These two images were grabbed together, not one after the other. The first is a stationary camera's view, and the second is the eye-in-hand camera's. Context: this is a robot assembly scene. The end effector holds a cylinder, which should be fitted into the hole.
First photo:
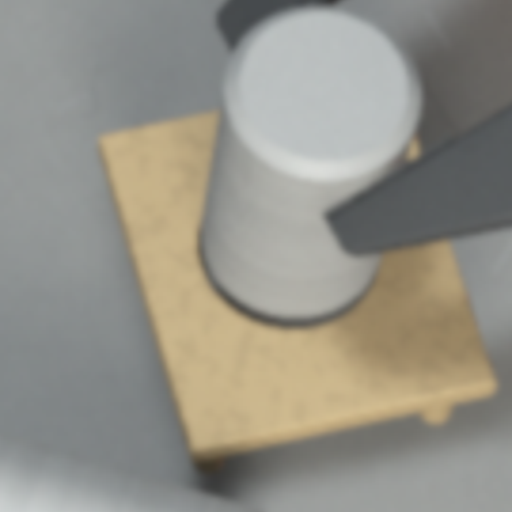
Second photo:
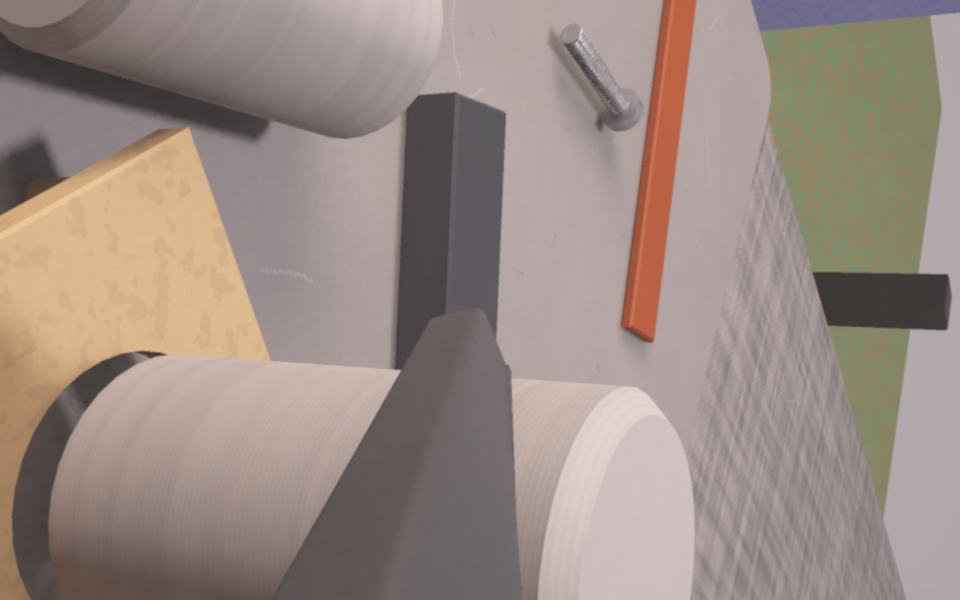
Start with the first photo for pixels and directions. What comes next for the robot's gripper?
It's lined up and straight, so guide it straight in.
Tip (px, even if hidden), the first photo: x=290, y=239
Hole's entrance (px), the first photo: x=289, y=246
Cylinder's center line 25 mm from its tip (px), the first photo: x=306, y=166
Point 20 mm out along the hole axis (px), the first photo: x=303, y=188
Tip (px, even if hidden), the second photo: x=154, y=497
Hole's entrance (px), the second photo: x=136, y=494
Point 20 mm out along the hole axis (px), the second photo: x=296, y=521
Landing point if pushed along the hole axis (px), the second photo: x=136, y=494
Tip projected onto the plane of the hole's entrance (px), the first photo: x=289, y=246
